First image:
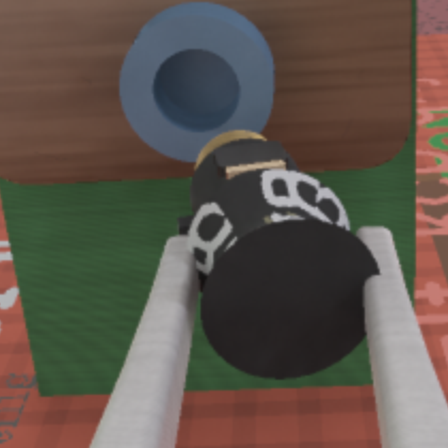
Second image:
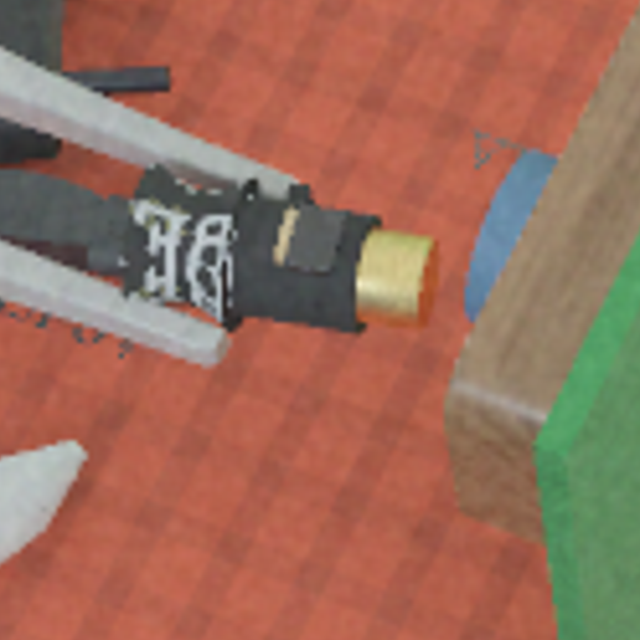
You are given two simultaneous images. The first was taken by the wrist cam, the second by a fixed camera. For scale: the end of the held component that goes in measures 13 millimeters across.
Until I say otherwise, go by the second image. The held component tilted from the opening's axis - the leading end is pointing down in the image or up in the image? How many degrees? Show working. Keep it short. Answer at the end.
Leading end at (429, 284)
30 mm back along its center line: (214, 250)
If it were straight, that would be at (230, 210)
The difference has a component of 43.4 px down in the image
At about 7.3 px/mm, that's 43.4 / 7.3 = 5.9 mm
Its rear end leans asin(5.9 / 30) = 11° that way, so its leading end points up in the image
Final answer: up, 11°
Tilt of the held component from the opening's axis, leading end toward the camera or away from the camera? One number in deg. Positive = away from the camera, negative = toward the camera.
+4
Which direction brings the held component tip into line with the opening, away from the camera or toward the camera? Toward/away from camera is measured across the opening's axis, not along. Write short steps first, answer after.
The second image: leading end at (429, 284), opening at (503, 236)
The first image: leading end at (236, 168), opening at (196, 91)
Let g be the gap along the axis, d the offset away from the second image's camera, and s the offset downward in the second image
s ≈ 9.6 mm
In the second image it looks 7.1 mm out along the axis: 0.97 g - 0.25 d = 7.1
In the first image it looks 9.6 mm out along the axis: 0.33 g + 0.94 d + 0.08 s = 9.6
Solving: g = 8.9 mm, d = 6.3 mm
Final answer: toward
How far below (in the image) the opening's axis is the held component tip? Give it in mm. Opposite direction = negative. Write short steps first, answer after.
Leading end at (429, 284), opening at (503, 236)
Gap along the axis ≈ 9.0 mm
Pushed straight in, it lands at (489, 307)
Its miss has a component of 71.7 px down in the image
Scale that way ≈ 7.44 px/mm
Offset = 71.7 / 7.44 = 9.6 mm
Final answer: +9.6
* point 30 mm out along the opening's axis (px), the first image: (175, 165)
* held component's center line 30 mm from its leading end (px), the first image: (275, 261)
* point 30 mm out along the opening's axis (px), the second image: (300, 160)
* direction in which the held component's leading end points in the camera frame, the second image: [0.98, 0.16, -0.11]
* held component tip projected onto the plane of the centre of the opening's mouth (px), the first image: (239, 146)
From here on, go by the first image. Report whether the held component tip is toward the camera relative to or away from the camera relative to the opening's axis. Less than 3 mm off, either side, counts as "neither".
away
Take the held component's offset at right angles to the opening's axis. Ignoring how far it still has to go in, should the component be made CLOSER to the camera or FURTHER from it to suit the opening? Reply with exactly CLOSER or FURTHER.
CLOSER
